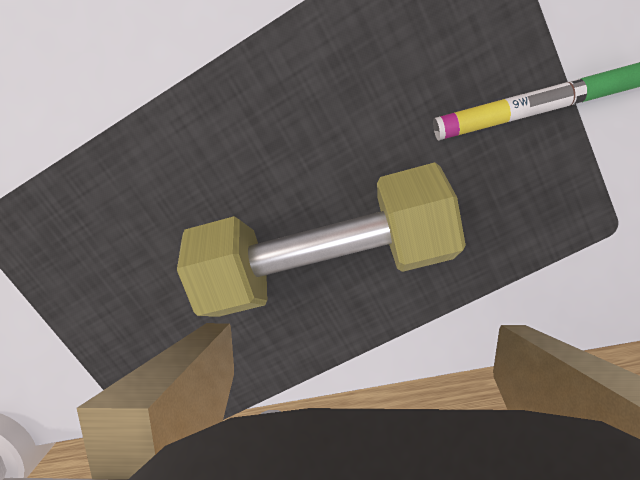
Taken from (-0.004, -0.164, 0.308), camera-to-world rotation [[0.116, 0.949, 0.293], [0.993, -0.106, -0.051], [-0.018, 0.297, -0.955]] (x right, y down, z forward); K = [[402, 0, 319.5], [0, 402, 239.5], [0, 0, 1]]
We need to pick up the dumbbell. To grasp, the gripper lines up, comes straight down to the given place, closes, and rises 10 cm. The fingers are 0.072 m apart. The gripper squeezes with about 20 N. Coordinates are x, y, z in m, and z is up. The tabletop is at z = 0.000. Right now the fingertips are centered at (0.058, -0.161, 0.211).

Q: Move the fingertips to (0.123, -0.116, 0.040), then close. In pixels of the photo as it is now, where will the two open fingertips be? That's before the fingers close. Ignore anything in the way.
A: (363, 289) and (463, 289)

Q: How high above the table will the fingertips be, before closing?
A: 0.040 m

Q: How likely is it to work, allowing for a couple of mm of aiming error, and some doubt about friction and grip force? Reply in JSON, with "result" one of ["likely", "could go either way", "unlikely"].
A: {"result": "unlikely"}

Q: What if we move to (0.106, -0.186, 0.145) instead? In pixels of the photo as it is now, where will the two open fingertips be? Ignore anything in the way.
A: (231, 363) and (384, 364)

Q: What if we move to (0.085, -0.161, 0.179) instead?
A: (265, 363) and (459, 364)

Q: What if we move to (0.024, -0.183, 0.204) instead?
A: (138, 231) and (404, 232)
